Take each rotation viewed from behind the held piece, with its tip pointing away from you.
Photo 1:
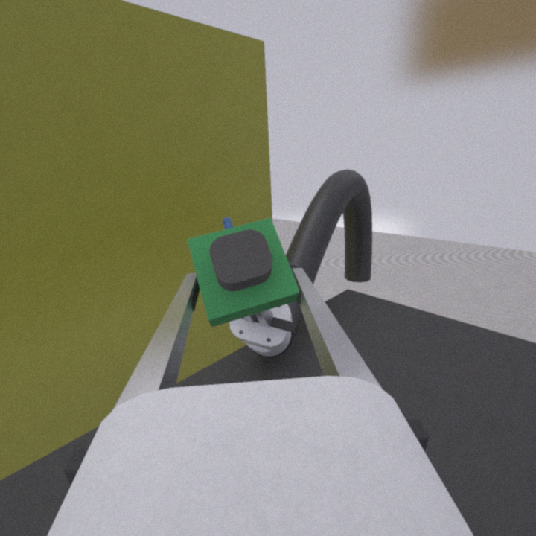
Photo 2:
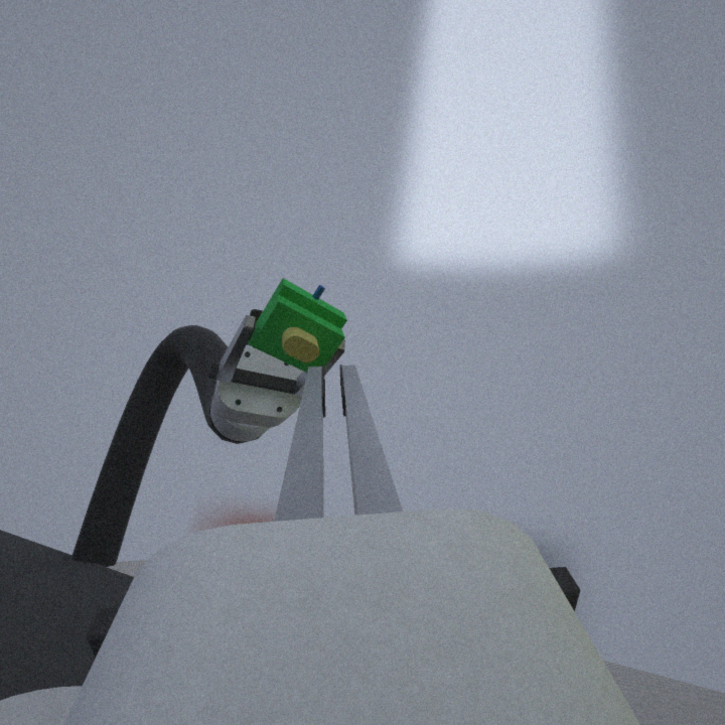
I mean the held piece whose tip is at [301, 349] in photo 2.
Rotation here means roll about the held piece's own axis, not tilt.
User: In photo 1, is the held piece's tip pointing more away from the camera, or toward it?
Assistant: Away
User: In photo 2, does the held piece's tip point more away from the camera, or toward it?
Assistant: Toward
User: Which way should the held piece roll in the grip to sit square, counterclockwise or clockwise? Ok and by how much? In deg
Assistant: 14.0° clockwise
